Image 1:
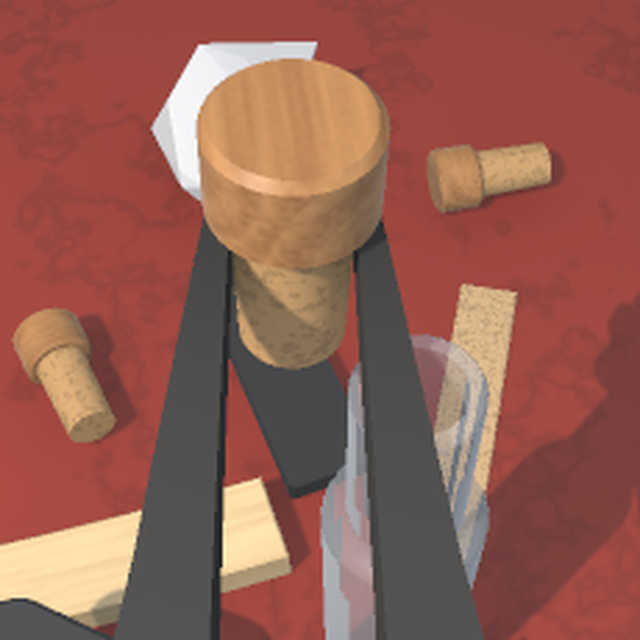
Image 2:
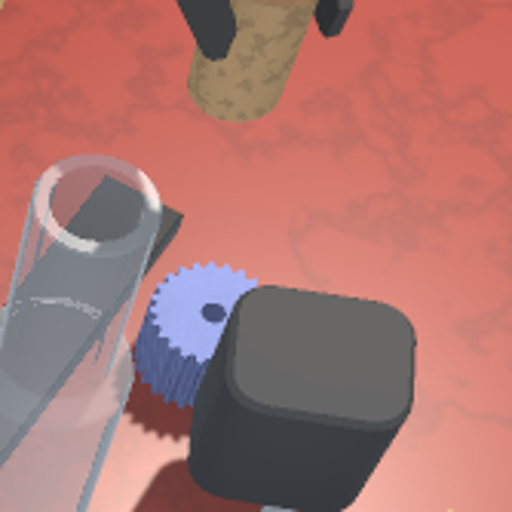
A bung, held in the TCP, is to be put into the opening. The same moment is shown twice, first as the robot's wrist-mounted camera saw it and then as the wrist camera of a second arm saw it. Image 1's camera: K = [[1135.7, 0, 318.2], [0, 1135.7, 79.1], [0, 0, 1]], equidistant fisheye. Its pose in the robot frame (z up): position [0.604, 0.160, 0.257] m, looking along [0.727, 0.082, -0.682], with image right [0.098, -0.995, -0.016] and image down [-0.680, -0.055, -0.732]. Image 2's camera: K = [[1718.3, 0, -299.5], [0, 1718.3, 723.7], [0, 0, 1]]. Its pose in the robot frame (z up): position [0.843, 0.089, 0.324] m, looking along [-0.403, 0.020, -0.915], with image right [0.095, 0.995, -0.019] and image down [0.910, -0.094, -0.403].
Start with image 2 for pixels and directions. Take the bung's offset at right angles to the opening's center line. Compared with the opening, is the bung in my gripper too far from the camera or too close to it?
It's too far from the camera.
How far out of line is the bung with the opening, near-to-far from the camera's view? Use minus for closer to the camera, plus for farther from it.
+9.2 mm
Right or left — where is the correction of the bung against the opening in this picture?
Left
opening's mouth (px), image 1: x=418, y=391
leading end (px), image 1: x=292, y=324
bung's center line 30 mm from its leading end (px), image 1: x=293, y=147
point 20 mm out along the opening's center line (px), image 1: x=427, y=302
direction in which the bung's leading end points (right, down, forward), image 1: [-0.02, 0.73, 0.68]
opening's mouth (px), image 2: x=96, y=203
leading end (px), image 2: x=234, y=85
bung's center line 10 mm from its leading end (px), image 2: x=252, y=28
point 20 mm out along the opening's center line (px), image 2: x=125, y=100
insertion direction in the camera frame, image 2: [0.02, 0.40, 0.91]
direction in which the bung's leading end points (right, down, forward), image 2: [0.05, 0.39, 0.92]
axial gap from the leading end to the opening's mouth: 17.9 mm
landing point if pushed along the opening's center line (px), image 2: x=201, y=178
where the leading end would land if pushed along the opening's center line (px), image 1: x=296, y=401
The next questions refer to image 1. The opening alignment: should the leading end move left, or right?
right
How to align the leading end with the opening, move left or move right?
right
